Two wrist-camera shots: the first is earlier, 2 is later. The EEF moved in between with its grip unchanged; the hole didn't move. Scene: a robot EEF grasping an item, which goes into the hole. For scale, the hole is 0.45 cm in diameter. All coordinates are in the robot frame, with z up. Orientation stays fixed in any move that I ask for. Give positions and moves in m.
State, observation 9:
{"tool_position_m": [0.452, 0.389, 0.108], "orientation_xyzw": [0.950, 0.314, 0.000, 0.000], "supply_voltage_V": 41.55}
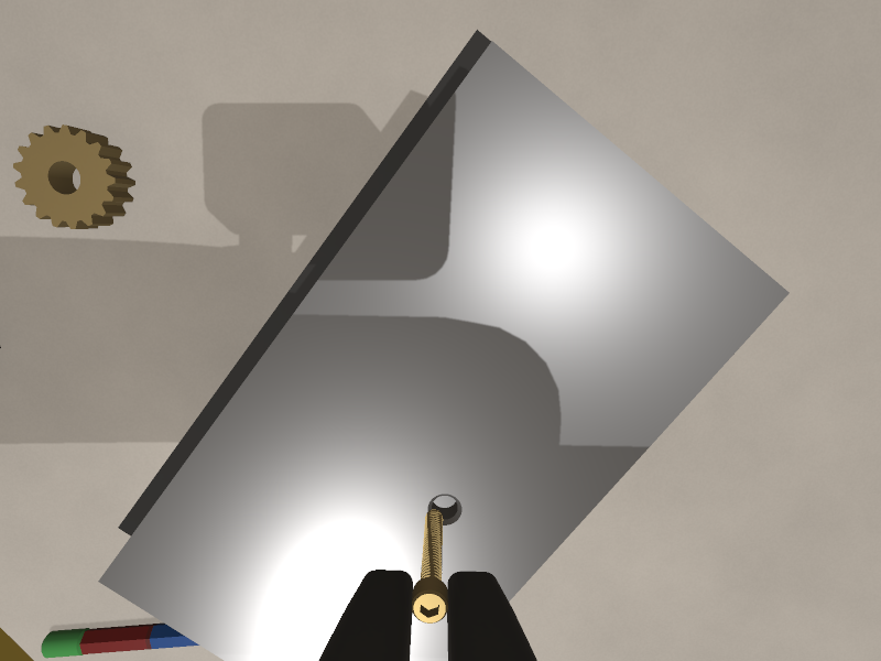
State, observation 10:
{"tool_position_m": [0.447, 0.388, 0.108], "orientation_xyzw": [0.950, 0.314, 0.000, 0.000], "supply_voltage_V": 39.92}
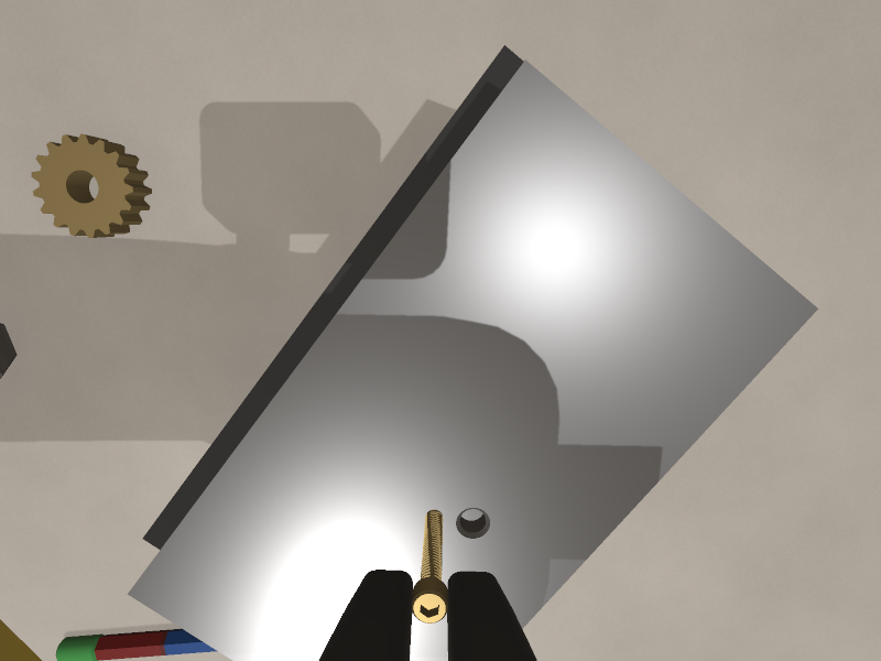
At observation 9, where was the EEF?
[0.452, 0.389, 0.108]

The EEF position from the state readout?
[0.447, 0.388, 0.108]

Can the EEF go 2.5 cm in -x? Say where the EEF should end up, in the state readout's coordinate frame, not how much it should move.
[0.422, 0.388, 0.108]

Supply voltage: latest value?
39.92 V
